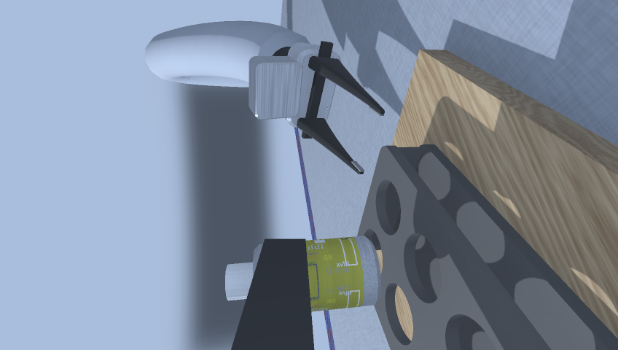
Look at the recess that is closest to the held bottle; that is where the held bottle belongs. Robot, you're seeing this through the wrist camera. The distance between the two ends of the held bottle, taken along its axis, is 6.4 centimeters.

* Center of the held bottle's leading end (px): (371, 269)
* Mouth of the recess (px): (420, 267)
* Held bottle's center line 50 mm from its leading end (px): (261, 279)
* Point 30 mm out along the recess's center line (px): (360, 274)
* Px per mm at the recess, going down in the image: 2.3
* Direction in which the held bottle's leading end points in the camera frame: [0.99, -0.06, 0.09]
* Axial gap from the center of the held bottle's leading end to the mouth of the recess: 24.3 mm
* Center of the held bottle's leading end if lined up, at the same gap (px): (372, 273)
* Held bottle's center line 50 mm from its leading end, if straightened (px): (260, 282)
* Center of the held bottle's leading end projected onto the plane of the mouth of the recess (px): (420, 263)
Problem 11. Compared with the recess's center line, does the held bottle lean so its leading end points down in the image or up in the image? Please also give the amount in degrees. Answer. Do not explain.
Down, 1°
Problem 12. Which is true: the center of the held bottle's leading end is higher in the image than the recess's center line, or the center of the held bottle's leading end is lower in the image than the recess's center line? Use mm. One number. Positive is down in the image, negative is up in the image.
-1.7
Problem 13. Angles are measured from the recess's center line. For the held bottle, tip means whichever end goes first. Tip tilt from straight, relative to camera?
7° toward the camera.
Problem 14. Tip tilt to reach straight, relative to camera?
7° away from the camera.
